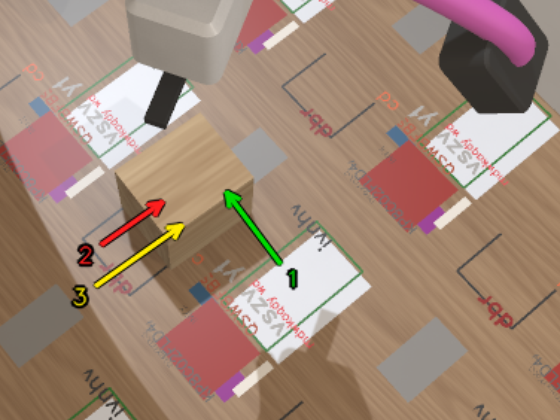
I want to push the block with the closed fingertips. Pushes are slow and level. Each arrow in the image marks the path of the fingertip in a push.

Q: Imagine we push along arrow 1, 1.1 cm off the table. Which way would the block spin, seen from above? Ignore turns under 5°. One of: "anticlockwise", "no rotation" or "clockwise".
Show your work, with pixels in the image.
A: The push goes from [279, 262] to [227, 192].
In the image, it goes mostly up.
The center of mass is at [185, 192]. Projected to the push's height, it's at [186, 203].
The push's line passes right of the center of mass.
Pushing up, right of the center of mass, turns it counterclockwise.
Answer: anticlockwise
